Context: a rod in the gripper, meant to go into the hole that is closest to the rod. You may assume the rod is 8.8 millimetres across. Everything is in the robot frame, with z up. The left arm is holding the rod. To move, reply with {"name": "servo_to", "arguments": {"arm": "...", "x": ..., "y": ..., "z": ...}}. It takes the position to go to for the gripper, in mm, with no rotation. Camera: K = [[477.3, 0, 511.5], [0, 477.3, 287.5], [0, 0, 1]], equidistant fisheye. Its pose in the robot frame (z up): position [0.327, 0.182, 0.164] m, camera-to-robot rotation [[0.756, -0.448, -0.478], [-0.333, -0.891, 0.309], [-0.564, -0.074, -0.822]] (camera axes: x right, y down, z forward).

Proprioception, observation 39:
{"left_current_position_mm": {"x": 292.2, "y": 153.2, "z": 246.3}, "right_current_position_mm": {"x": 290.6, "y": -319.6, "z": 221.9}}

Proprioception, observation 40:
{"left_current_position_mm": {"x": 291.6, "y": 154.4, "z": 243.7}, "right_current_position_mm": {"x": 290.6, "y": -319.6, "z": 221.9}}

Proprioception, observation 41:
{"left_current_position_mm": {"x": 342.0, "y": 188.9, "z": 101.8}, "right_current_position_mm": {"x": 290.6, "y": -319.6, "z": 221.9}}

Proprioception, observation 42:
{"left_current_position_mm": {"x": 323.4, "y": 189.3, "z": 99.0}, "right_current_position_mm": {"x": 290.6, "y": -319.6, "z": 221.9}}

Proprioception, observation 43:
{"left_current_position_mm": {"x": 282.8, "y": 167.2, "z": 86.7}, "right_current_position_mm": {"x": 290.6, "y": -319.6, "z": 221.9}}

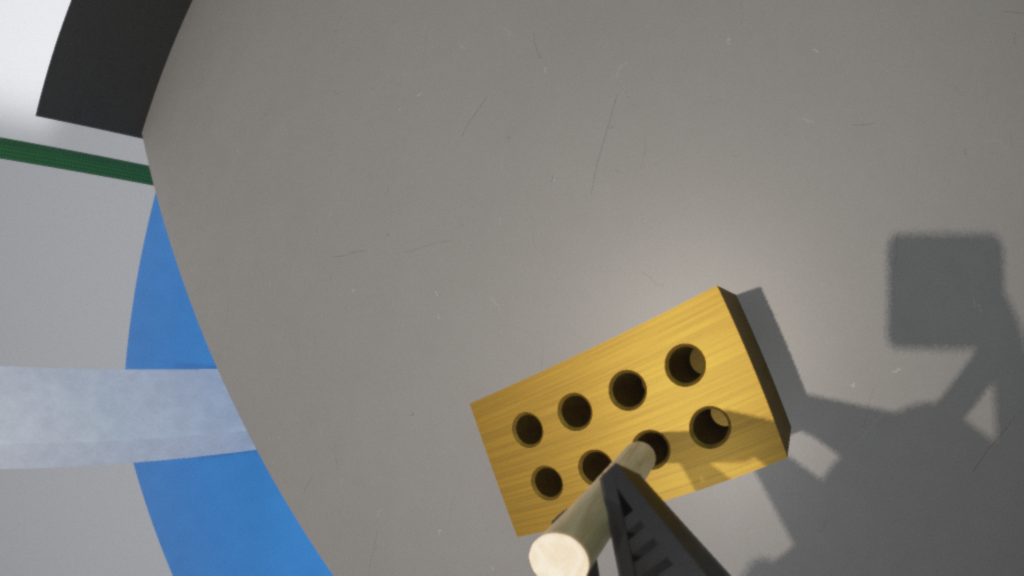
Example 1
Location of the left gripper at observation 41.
{"x": 342.0, "y": 188.9, "z": 101.8}
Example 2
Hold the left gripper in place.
{"name": "servo_to", "arguments": {"arm": "left", "x": 282.8, "y": 167.2, "z": 86.7}}
